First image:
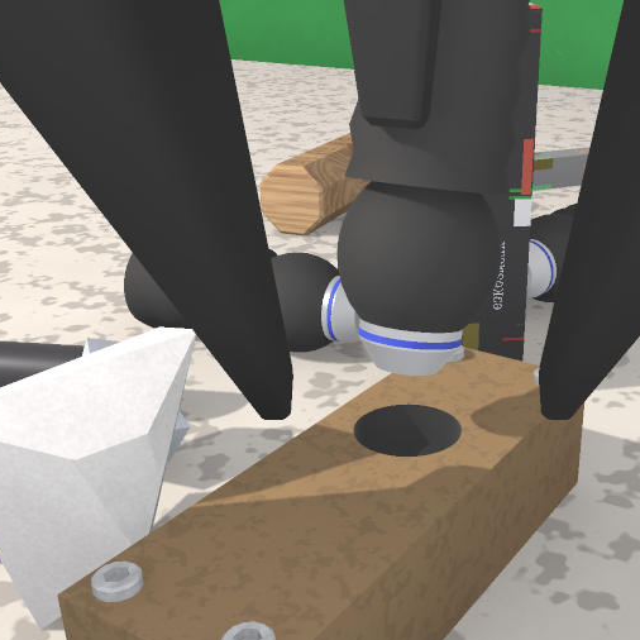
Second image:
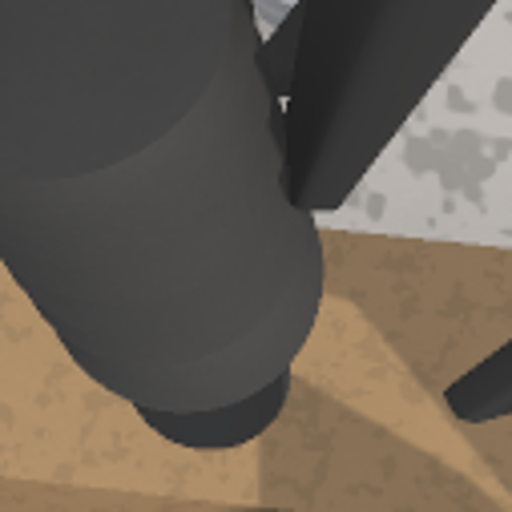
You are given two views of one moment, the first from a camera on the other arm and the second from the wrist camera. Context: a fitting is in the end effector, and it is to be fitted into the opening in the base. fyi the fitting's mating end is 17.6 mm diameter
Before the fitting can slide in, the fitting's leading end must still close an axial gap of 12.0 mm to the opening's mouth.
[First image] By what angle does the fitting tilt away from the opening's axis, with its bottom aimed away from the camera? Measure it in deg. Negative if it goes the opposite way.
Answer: -12

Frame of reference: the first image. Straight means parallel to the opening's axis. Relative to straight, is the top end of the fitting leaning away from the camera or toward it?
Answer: It leans 12 degrees away from the camera.

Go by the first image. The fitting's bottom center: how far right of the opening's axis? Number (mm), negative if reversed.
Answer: -0.1

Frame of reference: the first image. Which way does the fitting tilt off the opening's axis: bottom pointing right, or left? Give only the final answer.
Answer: left

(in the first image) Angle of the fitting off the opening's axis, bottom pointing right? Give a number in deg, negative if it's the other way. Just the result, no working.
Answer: -6

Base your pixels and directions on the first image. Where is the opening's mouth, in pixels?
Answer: x=407, y=429

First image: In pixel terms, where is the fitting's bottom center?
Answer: x=406, y=367

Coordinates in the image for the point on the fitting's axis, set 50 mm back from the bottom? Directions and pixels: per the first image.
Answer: x=440, y=64

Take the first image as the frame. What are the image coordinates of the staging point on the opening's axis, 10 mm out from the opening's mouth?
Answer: x=407, y=378

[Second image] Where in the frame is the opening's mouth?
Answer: x=207, y=367

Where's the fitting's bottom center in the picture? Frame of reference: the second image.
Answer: x=214, y=334

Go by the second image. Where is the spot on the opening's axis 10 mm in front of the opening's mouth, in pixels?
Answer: x=213, y=339

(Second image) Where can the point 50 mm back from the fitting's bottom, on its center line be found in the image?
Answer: x=113, y=131

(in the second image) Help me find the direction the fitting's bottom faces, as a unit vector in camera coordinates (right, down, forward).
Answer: [0.23, 0.45, 0.86]

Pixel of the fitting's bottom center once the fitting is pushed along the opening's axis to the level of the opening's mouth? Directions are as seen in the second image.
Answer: x=207, y=368

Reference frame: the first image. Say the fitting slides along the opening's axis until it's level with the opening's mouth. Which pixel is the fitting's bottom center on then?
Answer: x=406, y=428
